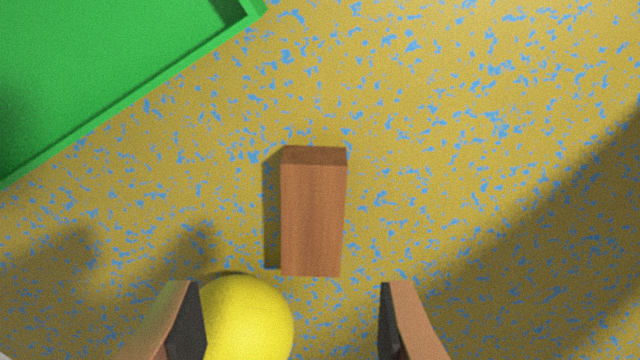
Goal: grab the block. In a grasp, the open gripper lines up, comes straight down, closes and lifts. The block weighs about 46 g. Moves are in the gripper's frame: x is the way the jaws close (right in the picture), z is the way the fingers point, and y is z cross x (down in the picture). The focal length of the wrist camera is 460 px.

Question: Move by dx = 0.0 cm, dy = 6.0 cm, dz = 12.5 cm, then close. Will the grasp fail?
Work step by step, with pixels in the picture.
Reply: Open fingertips: [267, 237] and [351, 237]
Their height above the table: 3.4 cm
Way in: clear.
Between the pads: nothing. They close 0.7 cm short of it.
Answer: Yes.
